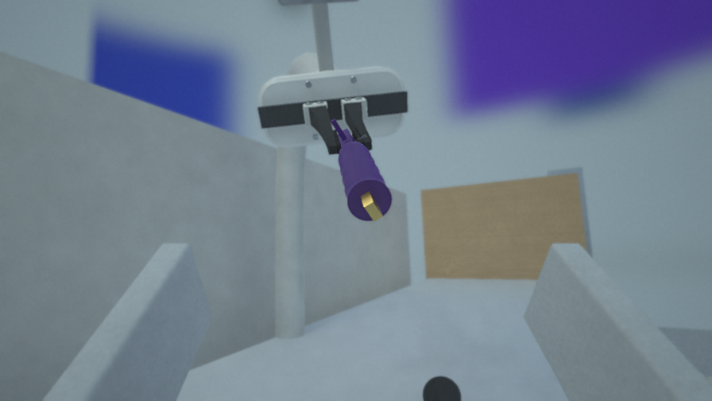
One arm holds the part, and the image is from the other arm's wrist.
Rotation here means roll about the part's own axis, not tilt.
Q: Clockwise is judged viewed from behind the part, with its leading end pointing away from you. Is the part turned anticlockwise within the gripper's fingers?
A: No
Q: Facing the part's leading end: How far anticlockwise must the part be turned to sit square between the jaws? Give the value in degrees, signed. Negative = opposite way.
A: -27
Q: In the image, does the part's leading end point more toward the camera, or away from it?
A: Toward
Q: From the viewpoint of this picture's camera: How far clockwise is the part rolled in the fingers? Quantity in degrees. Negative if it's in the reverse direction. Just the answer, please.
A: -27
